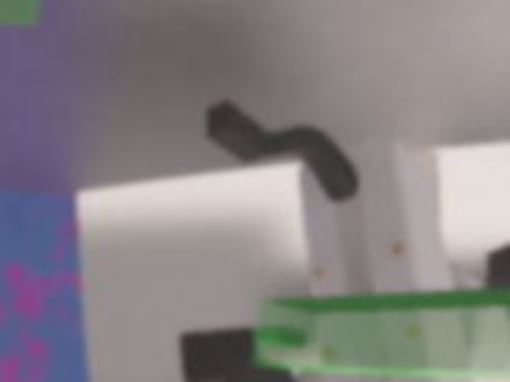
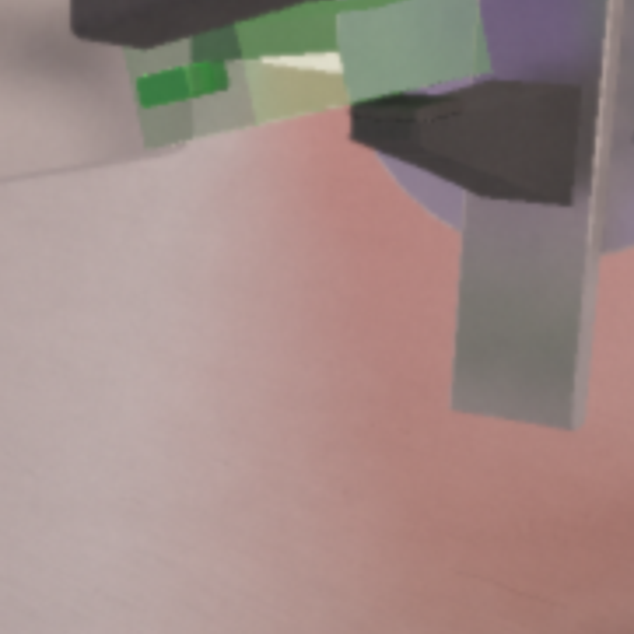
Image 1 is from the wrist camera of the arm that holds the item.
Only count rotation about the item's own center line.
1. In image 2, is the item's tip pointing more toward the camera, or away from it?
toward

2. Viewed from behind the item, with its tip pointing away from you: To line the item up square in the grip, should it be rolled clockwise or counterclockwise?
counterclockwise
